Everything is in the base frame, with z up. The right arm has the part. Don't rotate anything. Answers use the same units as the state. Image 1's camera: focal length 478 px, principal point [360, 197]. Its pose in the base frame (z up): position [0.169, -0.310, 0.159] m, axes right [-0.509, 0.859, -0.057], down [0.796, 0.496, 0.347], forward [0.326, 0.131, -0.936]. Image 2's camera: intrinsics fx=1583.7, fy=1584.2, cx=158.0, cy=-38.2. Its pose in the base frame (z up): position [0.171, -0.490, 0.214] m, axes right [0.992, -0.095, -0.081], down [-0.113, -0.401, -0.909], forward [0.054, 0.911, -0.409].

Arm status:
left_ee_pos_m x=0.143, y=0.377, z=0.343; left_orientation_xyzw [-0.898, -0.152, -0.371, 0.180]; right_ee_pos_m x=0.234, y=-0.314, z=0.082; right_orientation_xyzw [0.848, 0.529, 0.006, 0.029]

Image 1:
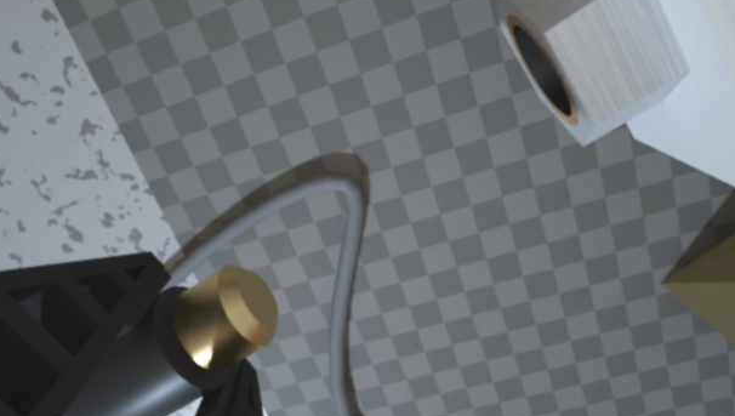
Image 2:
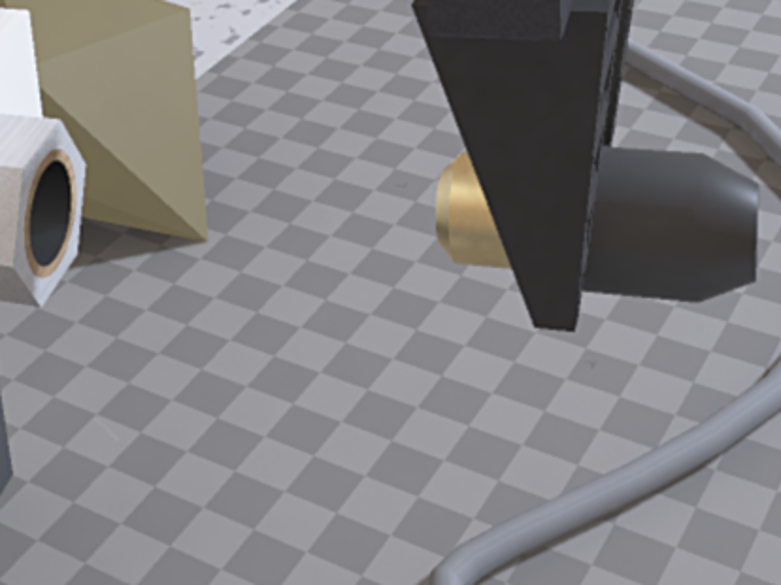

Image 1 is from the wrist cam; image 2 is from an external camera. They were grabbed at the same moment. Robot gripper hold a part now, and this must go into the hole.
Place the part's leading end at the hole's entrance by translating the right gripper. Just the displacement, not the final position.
x=-0.055, y=0.019, z=-0.006

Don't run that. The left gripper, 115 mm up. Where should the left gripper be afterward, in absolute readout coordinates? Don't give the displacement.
x=0.143, y=0.377, z=0.458
